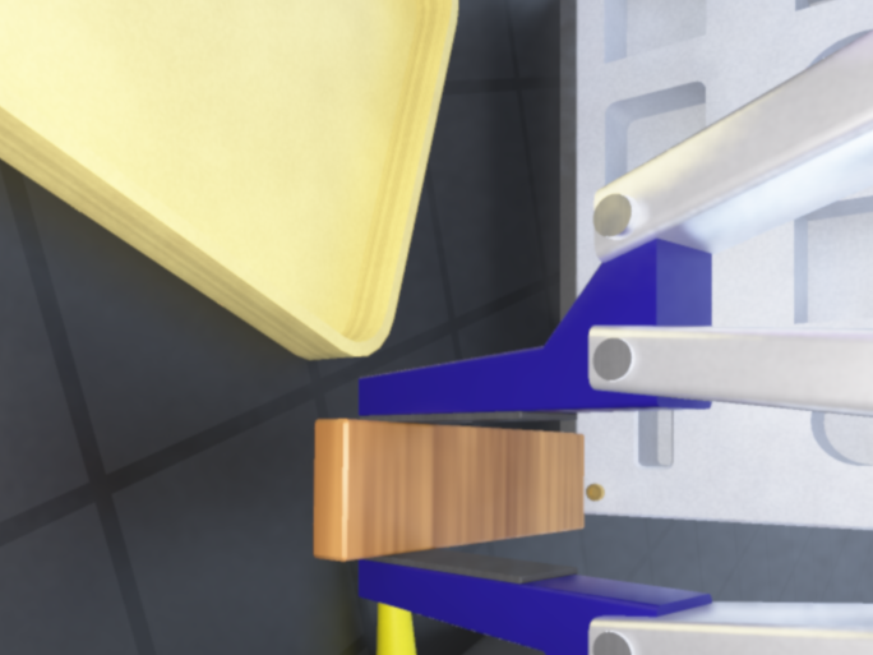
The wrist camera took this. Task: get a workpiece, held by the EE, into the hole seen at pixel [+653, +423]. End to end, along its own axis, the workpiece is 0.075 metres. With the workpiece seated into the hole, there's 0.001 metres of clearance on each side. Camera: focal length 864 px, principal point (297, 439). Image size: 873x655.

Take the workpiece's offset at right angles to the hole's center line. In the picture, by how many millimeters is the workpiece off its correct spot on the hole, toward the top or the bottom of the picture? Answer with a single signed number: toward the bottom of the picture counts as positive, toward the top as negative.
+12.1 mm

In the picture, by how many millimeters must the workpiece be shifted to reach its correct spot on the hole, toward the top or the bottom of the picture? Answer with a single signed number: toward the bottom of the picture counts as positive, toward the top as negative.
-12.1 mm

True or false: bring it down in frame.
False

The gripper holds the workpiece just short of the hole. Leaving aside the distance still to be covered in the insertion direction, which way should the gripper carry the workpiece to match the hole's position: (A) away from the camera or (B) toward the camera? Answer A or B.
B
